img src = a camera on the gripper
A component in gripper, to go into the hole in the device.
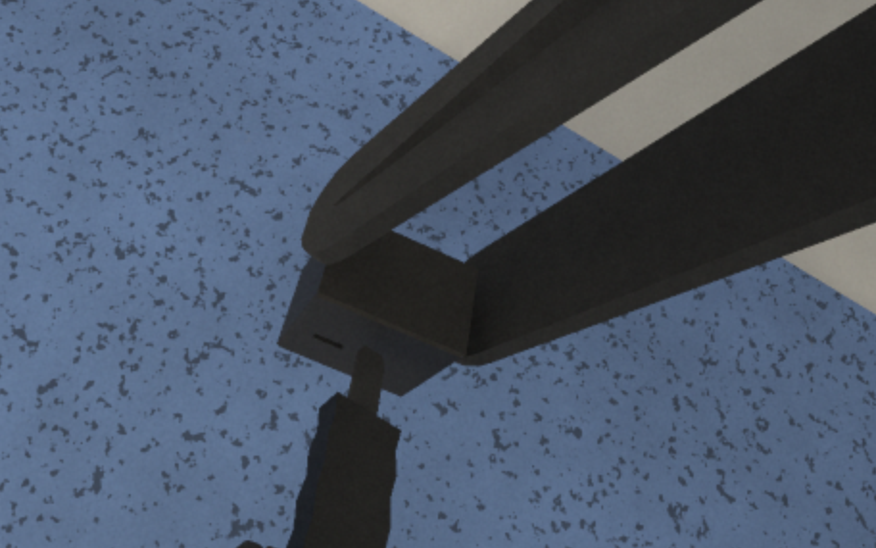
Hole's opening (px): (328, 341)
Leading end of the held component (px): (372, 351)
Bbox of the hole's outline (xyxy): [312, 333, 344, 349]
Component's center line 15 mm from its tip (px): (357, 434)
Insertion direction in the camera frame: [0.26, -0.75, 0.60]
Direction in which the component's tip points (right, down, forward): [0.19, -0.52, 0.83]
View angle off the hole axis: 65°
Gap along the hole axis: 1.9 mm
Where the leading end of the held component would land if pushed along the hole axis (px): (374, 340)
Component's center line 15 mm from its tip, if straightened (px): (348, 450)
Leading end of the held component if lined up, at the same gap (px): (325, 352)
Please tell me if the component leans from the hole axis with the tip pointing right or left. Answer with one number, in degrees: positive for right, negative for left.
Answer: -2
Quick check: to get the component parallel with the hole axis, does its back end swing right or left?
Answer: Left
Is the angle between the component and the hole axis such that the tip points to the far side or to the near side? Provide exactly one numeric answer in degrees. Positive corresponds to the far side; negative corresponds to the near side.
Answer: 19
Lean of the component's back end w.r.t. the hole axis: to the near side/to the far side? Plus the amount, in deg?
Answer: 19° to the near side
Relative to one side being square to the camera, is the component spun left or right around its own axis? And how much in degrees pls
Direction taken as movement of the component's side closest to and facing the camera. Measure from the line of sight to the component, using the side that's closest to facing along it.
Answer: Can't tell exactly from this view: probably between 15° right and 45° right. A closer look or another angle would help.
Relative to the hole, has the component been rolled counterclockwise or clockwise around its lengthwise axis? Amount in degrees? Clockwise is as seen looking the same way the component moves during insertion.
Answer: Hard to tell from this view: somewhere between 24° clockwise and 6° counterclockwise. I'd look again from closer, or from another side.
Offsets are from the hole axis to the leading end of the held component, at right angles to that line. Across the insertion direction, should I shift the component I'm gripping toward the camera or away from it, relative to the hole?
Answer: I should shift it away from the camera.
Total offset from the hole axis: 8.5 mm
